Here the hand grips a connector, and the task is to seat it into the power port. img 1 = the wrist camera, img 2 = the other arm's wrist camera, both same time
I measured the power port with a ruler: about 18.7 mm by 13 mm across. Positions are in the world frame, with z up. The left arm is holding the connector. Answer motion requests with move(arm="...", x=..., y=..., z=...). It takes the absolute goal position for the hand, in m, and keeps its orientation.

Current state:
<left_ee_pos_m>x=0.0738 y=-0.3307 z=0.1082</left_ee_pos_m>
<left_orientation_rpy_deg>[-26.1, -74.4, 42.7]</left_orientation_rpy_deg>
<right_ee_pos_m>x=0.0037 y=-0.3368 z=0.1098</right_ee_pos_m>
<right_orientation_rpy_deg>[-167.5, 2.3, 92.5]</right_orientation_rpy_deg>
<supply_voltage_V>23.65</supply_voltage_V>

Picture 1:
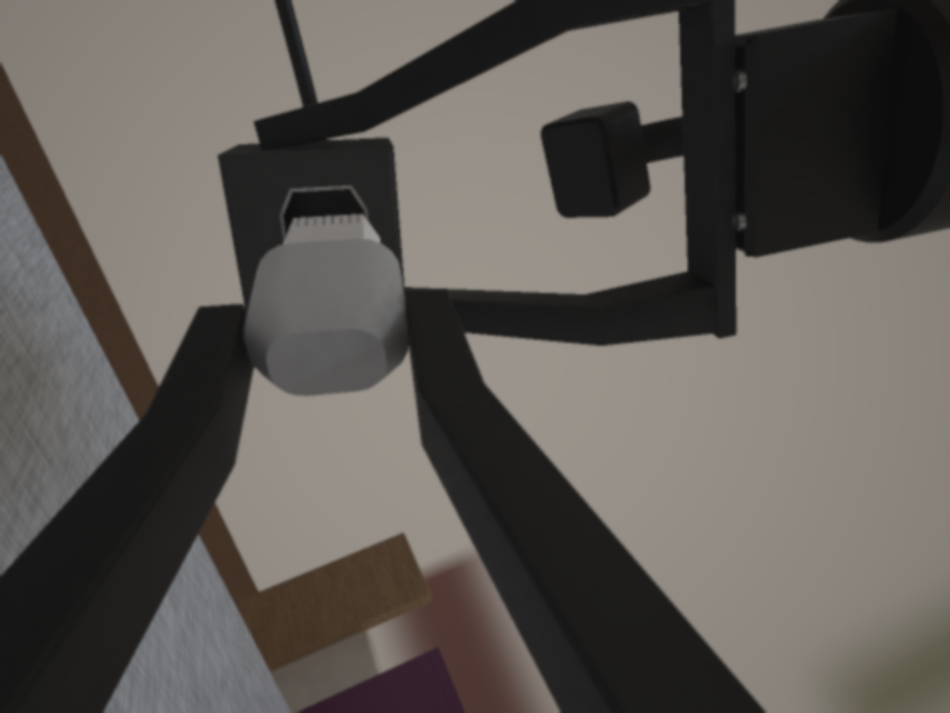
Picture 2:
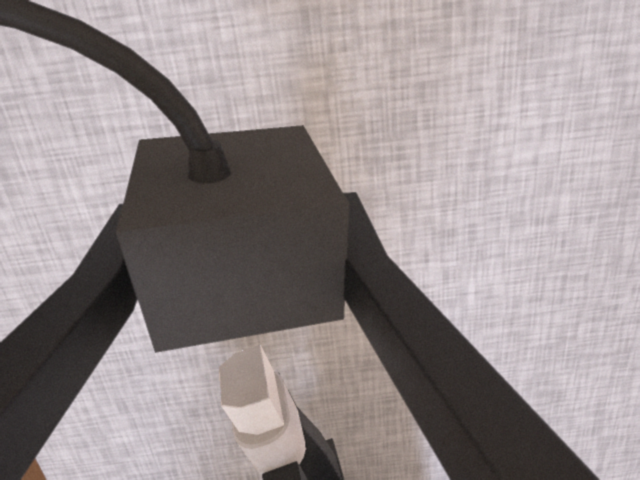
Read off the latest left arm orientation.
[-26.1, -74.4, 42.7]
